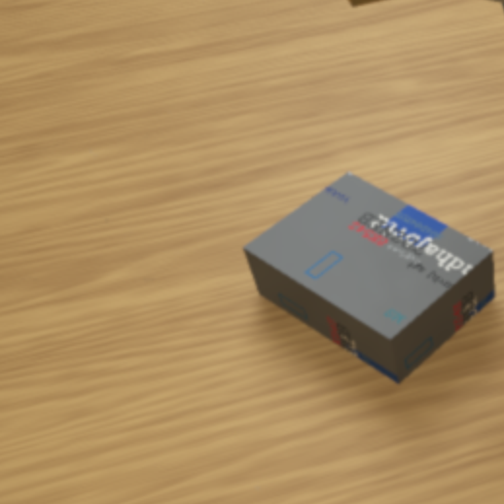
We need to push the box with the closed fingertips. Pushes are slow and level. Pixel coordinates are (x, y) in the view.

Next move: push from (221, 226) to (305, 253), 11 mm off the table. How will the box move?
It slides along with almost no turn.
